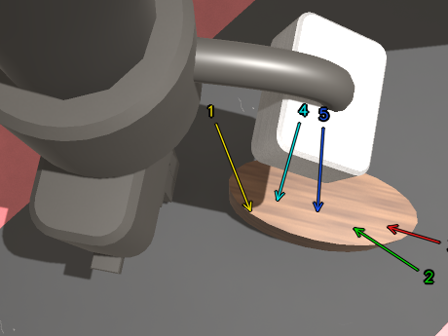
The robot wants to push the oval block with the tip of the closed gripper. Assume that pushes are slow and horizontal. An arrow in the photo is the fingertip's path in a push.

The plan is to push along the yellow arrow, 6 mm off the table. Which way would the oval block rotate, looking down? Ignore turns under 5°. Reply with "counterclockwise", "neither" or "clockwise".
counterclockwise
